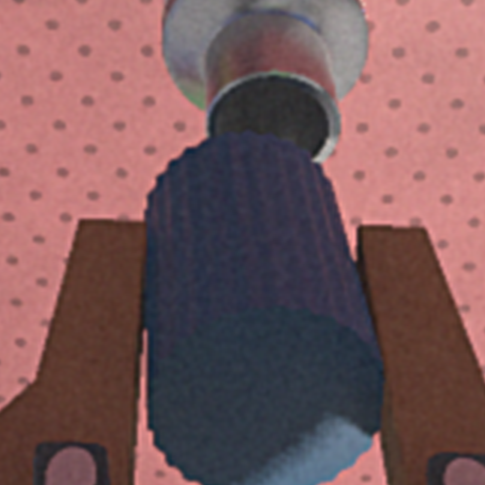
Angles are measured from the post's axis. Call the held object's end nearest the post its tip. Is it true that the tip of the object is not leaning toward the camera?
Yes
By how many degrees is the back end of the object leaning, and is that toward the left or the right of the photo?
4.4°, toward the right.
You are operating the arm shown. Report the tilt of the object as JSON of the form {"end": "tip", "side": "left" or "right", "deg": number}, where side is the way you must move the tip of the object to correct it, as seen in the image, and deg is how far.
{"end": "tip", "side": "right", "deg": 4.4}
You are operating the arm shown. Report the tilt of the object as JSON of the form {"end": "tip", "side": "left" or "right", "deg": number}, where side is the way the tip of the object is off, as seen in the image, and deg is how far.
{"end": "tip", "side": "left", "deg": 4.4}
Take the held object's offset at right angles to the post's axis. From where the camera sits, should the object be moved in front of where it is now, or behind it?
in front
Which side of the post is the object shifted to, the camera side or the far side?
The far side, 4.4 mm.
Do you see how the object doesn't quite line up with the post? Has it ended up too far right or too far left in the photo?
It's ended up too far left.
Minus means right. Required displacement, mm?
-5.2 mm
